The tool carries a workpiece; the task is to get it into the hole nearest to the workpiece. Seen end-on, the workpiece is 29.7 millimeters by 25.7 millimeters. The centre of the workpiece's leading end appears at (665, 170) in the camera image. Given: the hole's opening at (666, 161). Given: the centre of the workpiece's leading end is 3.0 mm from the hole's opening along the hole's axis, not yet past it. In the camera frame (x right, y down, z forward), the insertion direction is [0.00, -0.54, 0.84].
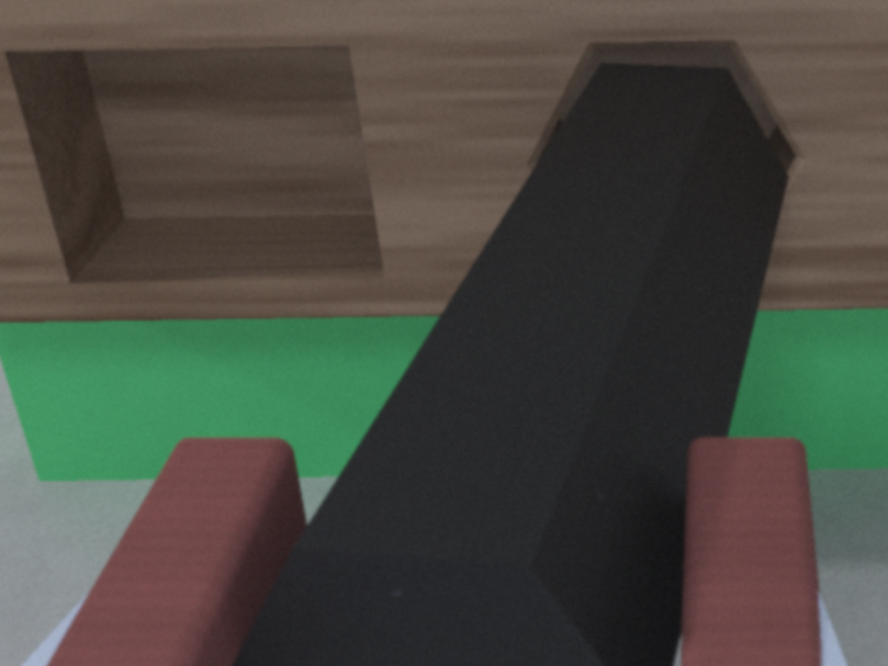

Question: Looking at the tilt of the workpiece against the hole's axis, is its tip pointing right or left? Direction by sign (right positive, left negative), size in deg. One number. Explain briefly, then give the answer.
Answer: Tip at (665, 170)
50 mm back along its center line: (580, 371)
If it were straight, that would be at (649, 374)
The difference has a component of 69.9 px left
At about 10.93 px/mm, that's 69.9 / 10.93 = 6.4 mm
Its rear end leans asin(6.4 / 50) = 7° that way, so its tip points right
=> 7

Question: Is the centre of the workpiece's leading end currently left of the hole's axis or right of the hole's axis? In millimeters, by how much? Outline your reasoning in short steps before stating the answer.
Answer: Tip at (665, 170), hole at (666, 161)
Gap along the axis ≈ 3.0 mm
Pushed straight in, it lands at (666, 161)
Its miss has a component of 0.2 px right
Scale that way ≈ 8.21 px/mm
Offset = 0.2 / 8.21 = 0.0 mm
=> 0.0 mm

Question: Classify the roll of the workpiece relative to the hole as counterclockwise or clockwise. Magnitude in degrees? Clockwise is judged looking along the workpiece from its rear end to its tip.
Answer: 1° clockwise

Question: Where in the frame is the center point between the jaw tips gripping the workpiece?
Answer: (499, 525)

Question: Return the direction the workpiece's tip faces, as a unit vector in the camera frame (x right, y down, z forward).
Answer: [0.13, -0.53, 0.84]

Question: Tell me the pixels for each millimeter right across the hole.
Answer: 8.2
